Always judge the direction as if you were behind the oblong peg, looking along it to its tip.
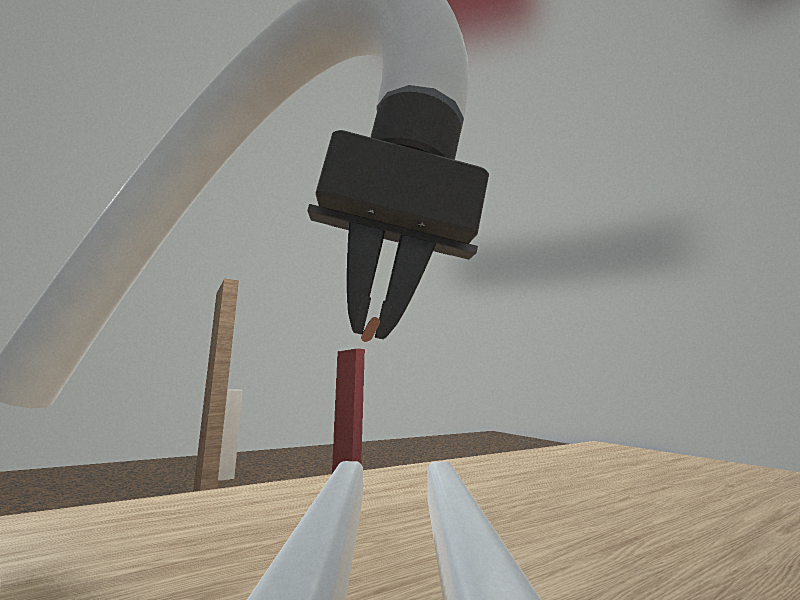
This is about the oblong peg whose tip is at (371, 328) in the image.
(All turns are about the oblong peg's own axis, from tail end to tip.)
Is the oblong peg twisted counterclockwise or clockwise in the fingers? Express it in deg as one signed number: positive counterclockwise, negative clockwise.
13
